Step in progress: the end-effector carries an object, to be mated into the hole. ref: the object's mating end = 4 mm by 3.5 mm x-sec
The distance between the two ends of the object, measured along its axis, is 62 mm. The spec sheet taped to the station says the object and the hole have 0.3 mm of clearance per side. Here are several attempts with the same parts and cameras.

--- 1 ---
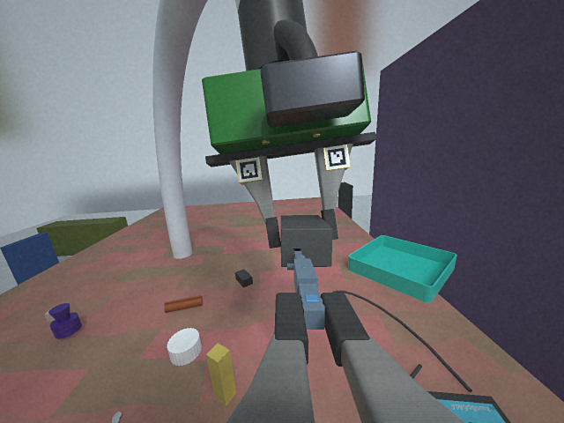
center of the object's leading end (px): (297, 252)
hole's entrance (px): (297, 250)
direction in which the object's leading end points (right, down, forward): [0.01, -0.16, 0.99]

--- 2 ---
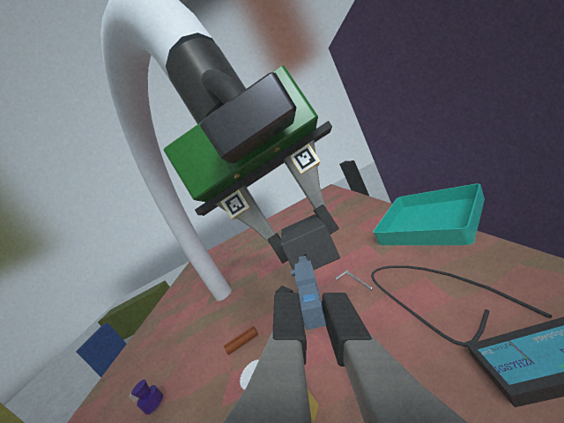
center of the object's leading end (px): (302, 257)
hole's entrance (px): (303, 257)
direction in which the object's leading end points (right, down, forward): [0.06, -0.10, 0.99]

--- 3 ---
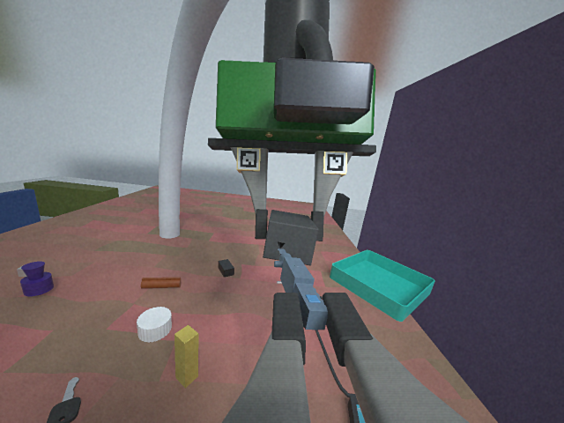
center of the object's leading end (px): (280, 250)
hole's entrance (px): (280, 244)
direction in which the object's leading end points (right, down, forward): [-0.17, -0.19, 0.97]
